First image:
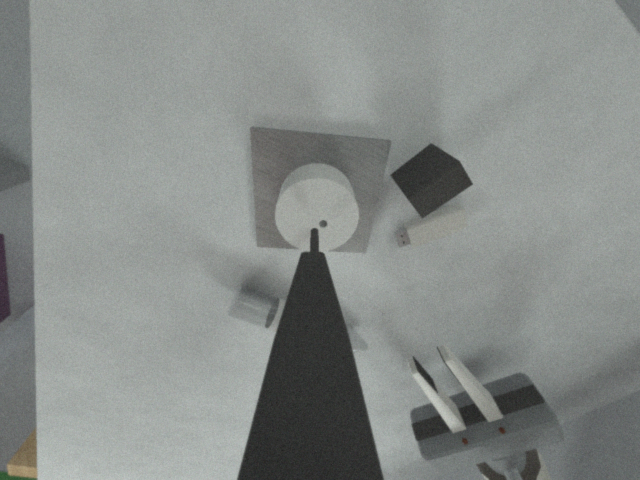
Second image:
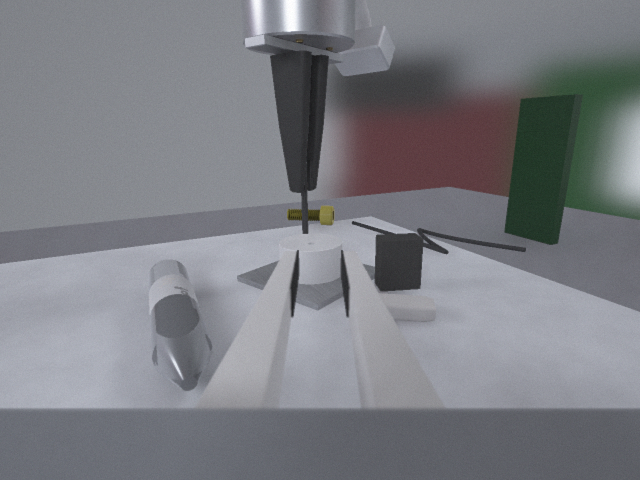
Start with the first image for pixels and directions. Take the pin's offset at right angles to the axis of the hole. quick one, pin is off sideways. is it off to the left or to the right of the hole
to the left

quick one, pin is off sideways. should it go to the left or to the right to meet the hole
to the right

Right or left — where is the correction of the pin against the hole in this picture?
Right
